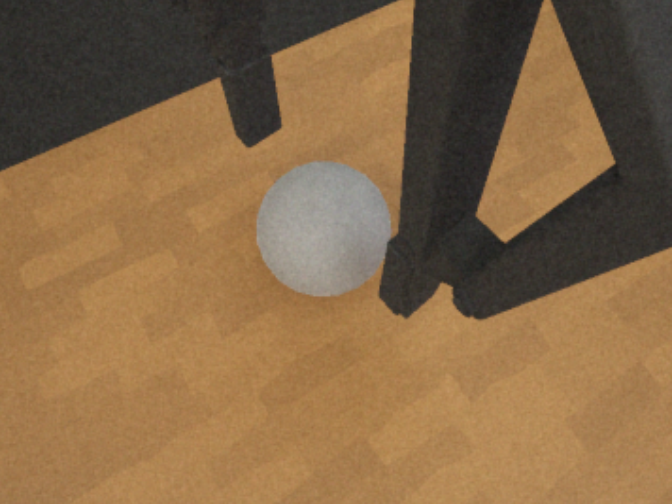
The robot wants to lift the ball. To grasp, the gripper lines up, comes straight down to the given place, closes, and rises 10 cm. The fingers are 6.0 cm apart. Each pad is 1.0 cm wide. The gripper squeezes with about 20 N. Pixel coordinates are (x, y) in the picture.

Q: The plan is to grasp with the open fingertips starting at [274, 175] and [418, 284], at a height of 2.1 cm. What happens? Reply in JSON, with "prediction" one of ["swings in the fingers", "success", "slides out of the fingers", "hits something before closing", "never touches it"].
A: {"prediction": "success"}
